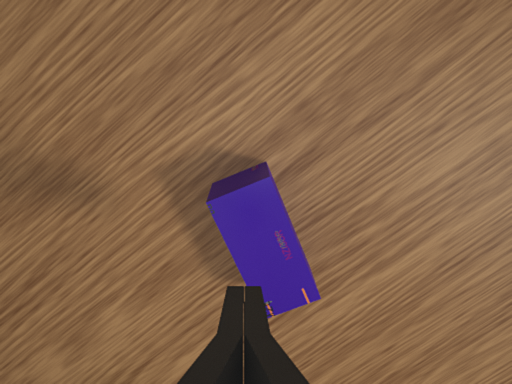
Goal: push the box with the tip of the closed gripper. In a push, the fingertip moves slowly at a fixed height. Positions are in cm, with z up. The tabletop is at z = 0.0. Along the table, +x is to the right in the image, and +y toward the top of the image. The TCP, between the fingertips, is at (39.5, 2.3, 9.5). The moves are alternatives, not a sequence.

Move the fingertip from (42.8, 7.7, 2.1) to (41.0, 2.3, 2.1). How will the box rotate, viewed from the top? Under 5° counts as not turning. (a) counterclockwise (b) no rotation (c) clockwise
a

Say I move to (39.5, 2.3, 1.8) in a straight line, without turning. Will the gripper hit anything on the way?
Yes

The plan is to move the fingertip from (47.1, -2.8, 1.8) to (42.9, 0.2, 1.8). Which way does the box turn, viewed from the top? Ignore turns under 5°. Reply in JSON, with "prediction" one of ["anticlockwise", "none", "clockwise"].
{"prediction": "clockwise"}

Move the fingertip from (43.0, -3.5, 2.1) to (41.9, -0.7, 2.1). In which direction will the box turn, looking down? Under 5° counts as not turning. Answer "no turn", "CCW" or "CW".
no turn

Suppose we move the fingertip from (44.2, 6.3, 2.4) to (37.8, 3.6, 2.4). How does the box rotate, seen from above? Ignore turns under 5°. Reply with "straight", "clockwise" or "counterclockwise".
counterclockwise

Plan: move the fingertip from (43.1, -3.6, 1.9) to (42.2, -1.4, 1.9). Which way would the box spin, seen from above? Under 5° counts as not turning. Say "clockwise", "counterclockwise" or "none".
none
